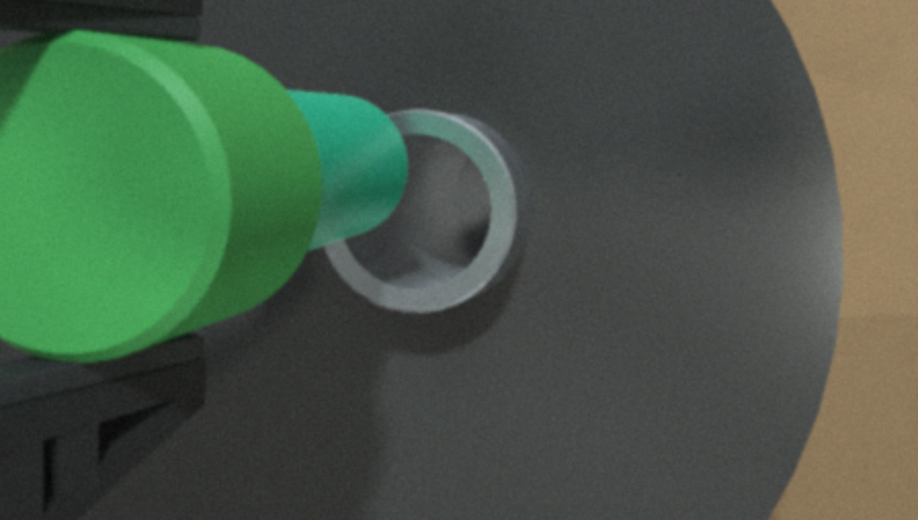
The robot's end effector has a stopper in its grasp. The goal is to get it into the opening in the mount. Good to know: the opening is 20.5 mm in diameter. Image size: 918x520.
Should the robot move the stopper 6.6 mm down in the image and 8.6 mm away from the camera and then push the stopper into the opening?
Not yet. That move goes the wrong way. Tilt the stopper's tail end 3.0° up in the image, pivoting on its leading end. Shift the stopper 6.6 mm down in the image and 8.6 mm towards the camera. Then push it straight in.

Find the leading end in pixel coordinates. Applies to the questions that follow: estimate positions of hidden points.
(338, 166)

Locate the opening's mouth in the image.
(415, 211)

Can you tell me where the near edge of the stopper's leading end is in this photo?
(407, 160)

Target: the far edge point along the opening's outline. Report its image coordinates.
(339, 216)

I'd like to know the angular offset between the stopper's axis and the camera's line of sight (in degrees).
29.2

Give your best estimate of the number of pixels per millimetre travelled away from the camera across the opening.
7.4

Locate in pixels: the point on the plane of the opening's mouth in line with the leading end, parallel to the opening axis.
(348, 165)
